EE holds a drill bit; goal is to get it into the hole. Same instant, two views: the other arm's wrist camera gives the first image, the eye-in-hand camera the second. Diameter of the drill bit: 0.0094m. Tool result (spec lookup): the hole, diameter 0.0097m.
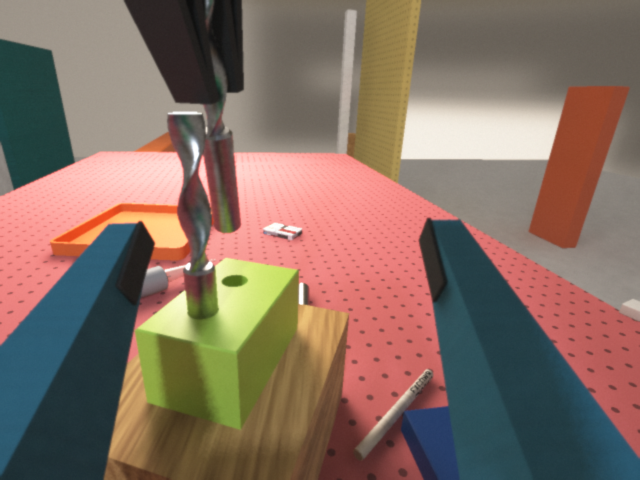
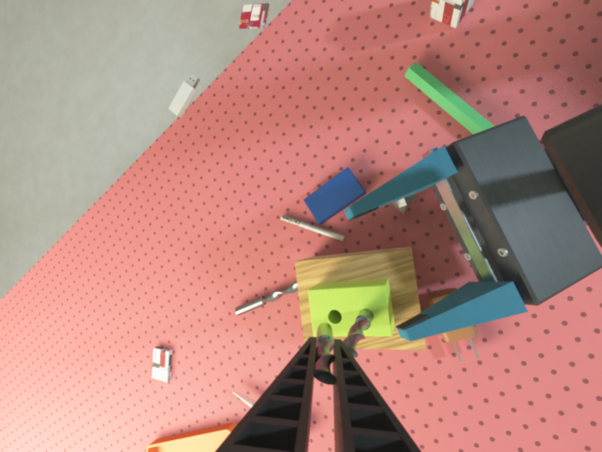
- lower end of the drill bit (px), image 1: x=228, y=227
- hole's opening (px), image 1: x=234, y=280
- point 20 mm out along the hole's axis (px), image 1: x=232, y=229
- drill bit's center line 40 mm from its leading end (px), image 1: x=213, y=114
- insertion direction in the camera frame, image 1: [-0.04, 0.93, 0.38]
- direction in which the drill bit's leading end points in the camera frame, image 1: [-0.04, 0.77, 0.64]
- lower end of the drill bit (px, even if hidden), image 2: x=324, y=330
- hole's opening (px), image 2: x=334, y=316
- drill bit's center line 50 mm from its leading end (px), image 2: x=324, y=353
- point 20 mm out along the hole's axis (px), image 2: x=327, y=325
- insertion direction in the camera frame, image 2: [0.35, 0.02, 0.94]
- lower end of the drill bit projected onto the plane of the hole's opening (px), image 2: x=332, y=320
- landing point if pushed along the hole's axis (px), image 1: x=230, y=277

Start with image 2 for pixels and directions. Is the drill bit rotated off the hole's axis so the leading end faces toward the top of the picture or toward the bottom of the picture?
down

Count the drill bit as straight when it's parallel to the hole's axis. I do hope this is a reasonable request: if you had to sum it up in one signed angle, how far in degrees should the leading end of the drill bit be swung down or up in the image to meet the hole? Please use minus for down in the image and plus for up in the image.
+7°

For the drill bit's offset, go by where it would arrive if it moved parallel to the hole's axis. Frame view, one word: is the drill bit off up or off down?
down

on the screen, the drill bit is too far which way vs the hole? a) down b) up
a

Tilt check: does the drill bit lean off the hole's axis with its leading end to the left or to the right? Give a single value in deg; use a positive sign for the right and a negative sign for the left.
-16

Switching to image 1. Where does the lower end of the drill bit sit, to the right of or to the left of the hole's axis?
left

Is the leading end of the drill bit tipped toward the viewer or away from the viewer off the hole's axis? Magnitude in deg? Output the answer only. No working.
away, 17°

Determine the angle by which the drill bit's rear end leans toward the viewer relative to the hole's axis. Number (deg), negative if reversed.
17
